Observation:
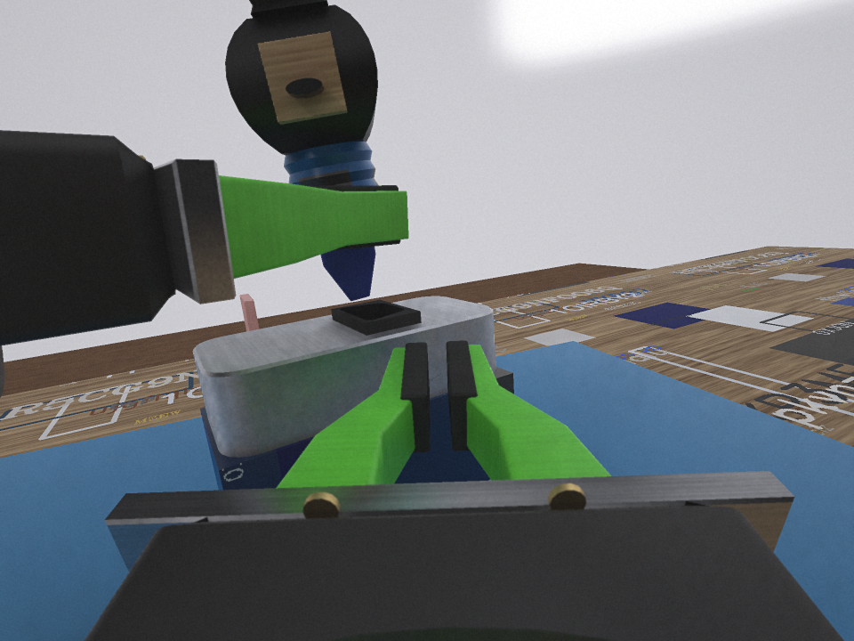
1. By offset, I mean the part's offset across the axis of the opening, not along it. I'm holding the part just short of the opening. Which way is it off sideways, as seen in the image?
Left.

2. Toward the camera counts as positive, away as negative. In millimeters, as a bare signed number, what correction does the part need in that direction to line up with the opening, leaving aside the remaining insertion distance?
-8

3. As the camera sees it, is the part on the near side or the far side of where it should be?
the near side

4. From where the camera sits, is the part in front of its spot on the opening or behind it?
in front

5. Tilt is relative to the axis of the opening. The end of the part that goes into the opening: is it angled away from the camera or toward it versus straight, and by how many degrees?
Away from the camera, 3°

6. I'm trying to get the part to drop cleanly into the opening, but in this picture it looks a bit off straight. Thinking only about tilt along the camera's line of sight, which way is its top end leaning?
Toward the camera

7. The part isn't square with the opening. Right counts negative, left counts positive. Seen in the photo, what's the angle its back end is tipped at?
6°

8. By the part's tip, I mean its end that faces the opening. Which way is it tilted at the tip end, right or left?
right
